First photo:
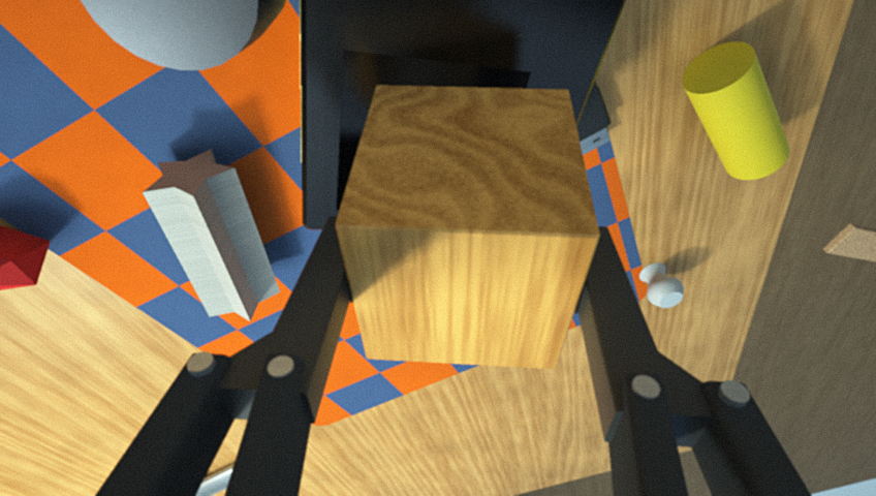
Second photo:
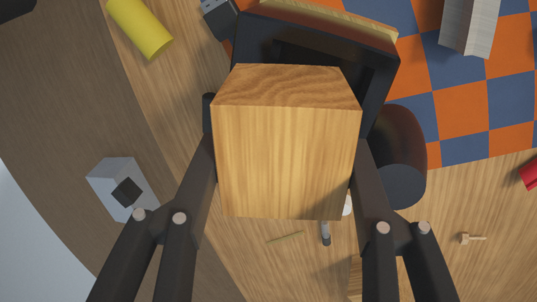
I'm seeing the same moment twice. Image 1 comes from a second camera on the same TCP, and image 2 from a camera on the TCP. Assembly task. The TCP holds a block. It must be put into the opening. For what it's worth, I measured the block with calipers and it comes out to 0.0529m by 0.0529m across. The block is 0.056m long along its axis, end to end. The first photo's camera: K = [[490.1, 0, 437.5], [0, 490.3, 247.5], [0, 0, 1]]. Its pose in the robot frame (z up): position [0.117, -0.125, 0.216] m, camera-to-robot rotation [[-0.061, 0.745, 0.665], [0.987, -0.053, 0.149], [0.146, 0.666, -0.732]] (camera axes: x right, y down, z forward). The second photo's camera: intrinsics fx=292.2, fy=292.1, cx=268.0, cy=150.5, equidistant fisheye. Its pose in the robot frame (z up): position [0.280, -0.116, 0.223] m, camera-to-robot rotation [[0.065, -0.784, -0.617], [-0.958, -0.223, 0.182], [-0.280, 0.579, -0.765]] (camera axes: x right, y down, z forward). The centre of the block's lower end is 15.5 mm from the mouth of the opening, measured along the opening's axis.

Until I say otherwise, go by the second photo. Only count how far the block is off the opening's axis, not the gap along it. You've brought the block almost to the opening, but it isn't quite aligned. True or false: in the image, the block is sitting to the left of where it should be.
True

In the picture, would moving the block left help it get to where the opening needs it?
No
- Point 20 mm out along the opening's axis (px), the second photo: [305, 114]
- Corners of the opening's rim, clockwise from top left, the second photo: [273, 38], [375, 69], [342, 151], [256, 123]
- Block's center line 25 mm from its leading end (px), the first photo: [466, 218]
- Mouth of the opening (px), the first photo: [426, 146]

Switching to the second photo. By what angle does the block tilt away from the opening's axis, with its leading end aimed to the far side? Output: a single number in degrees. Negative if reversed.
+9
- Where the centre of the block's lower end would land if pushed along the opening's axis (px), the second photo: [292, 98]
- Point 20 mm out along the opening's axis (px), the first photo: [434, 179]

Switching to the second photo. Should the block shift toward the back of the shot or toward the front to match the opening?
Toward the front
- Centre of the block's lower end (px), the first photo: [468, 163]
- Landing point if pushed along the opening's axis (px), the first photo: [459, 138]
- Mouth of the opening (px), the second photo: [311, 98]
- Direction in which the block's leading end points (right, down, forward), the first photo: [0.07, -0.73, 0.68]
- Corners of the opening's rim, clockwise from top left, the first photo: [343, 49], [531, 72], [487, 217], [335, 210]
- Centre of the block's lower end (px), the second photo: [286, 110]

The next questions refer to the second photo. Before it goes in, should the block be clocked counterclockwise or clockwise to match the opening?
clockwise

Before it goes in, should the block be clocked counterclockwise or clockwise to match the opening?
clockwise
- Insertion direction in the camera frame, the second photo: [0.28, -0.58, 0.77]
